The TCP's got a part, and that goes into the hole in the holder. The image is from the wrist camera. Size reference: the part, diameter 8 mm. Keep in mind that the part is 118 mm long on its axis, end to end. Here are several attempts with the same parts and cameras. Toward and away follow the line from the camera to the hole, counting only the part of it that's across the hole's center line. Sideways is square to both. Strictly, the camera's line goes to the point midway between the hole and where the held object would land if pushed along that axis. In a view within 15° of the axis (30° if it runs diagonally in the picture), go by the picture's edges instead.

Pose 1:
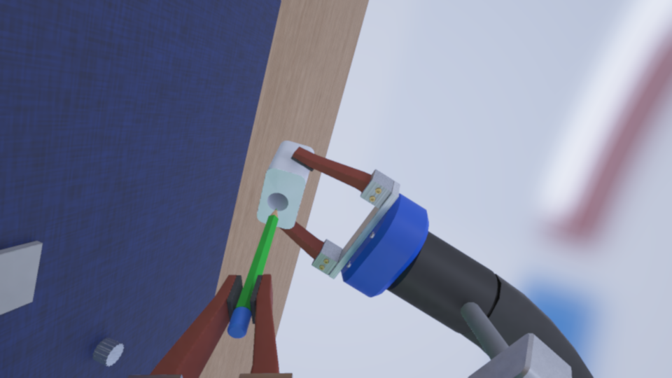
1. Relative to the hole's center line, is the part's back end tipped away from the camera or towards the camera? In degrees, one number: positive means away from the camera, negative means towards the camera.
-8

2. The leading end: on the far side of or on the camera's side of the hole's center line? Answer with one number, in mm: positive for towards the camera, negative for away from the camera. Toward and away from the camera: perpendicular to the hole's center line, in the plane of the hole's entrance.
+3.6
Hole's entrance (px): (277, 202)

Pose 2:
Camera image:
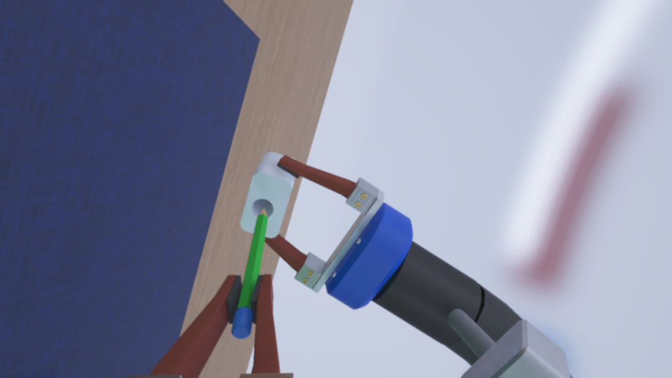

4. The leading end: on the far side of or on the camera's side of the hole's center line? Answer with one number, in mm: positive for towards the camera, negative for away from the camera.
+6.1
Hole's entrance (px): (262, 208)

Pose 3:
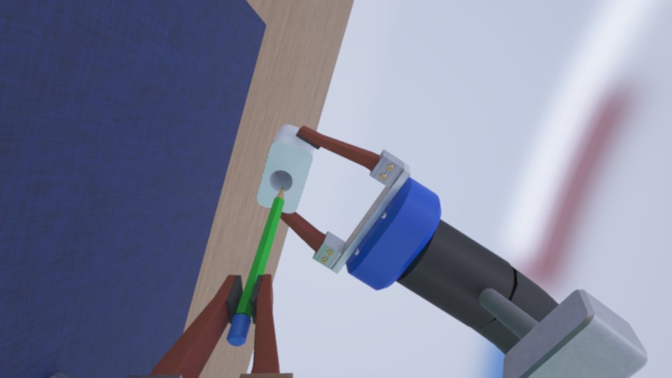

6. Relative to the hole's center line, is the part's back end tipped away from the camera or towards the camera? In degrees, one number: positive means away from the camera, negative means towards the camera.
+12

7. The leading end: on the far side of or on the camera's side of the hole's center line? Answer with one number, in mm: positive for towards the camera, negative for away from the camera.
-3.1
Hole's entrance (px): (281, 181)

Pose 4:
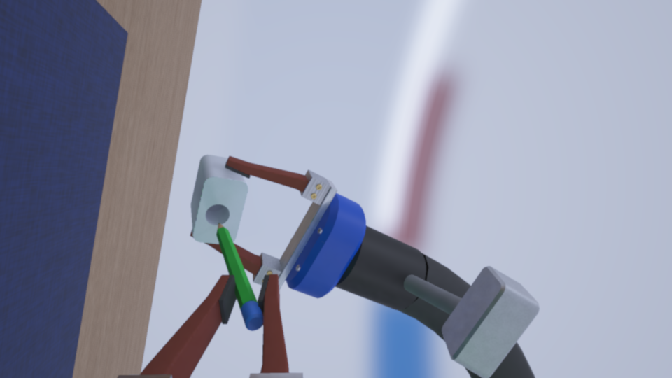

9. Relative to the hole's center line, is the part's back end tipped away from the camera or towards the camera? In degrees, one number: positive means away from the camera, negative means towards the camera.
-5

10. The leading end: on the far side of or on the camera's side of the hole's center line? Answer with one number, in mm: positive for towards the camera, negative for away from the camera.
-6.2
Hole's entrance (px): (217, 214)

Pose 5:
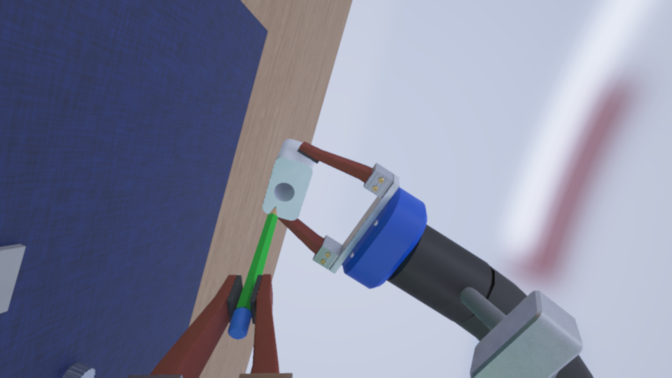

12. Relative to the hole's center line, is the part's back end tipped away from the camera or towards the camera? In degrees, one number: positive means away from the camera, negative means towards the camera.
0
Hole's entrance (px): (284, 192)

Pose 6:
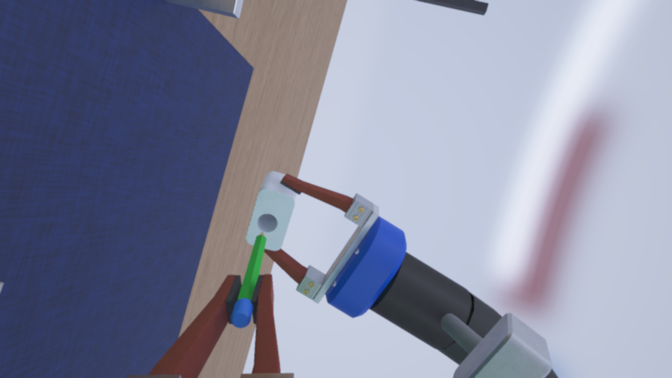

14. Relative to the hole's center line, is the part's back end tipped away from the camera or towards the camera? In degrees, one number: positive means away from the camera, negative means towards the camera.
-8

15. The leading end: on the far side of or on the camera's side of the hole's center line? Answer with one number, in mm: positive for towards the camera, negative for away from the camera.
+4.2
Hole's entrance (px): (267, 223)
